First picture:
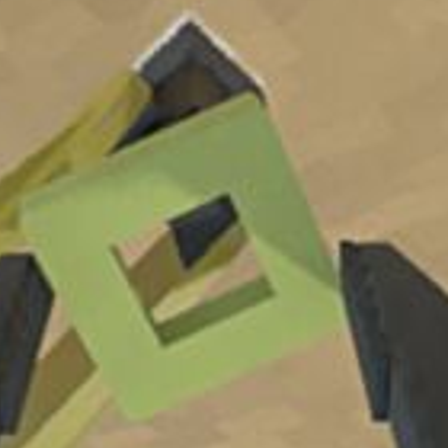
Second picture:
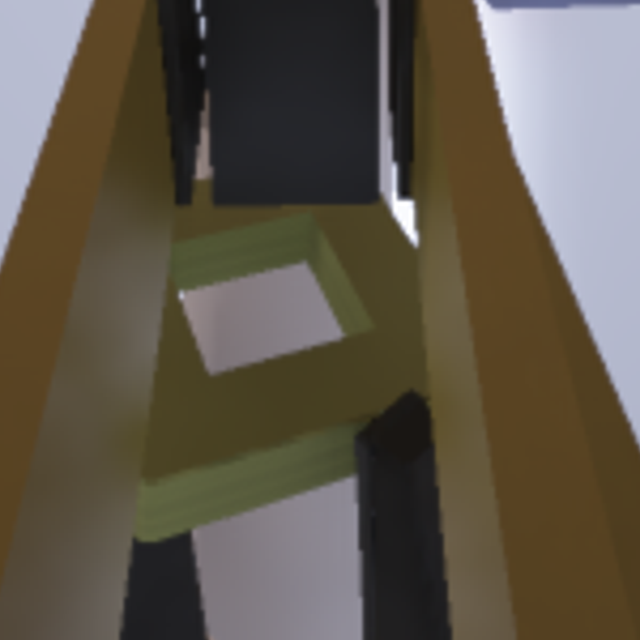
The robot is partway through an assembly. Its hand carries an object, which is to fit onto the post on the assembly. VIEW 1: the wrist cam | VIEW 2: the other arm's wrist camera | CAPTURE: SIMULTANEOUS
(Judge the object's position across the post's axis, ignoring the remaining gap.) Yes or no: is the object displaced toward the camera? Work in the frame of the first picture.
No

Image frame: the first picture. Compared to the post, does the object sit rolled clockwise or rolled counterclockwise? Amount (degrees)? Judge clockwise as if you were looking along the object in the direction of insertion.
22° clockwise

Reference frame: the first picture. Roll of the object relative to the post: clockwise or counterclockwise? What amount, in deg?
22° clockwise

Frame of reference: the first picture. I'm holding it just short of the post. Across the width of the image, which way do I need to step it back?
To the right.

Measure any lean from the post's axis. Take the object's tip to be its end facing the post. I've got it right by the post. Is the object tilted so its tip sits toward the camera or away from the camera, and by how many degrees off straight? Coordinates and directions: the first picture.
Tip toward the camera, 2°

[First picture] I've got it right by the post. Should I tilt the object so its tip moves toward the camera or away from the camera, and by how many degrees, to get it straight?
Tip away from the camera, 2°

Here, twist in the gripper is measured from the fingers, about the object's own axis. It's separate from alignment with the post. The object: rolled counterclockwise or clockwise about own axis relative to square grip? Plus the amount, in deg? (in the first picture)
21° counterclockwise

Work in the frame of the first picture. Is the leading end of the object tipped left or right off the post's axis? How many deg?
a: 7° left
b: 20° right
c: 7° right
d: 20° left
a
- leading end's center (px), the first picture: [187, 249]
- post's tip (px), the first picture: [194, 178]
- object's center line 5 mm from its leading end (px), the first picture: [193, 267]
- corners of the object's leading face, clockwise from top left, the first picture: [14, 197], [255, 87], [345, 297], [125, 398]
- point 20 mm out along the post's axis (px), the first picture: [197, 237]
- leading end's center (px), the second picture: [264, 286]
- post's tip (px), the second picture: [297, 155]
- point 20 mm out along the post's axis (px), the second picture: [303, 331]
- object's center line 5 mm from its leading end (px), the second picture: [261, 327]
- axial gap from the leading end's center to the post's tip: 10.4 mm
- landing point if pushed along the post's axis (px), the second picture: [260, 188]
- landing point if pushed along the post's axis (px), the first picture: [186, 218]

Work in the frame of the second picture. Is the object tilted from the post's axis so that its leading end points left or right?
right

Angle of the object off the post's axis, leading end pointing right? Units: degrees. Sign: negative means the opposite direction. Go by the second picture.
6
